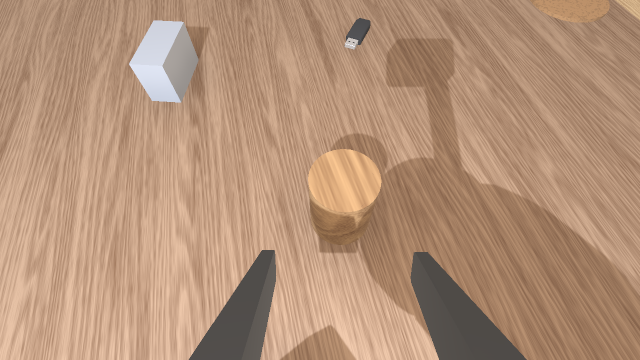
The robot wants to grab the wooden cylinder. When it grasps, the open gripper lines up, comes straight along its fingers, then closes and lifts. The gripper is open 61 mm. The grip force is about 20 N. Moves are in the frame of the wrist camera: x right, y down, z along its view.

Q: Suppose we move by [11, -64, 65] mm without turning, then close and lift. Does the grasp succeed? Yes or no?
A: No

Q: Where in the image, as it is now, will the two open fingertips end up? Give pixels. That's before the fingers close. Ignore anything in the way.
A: [305, 139] and [399, 140]
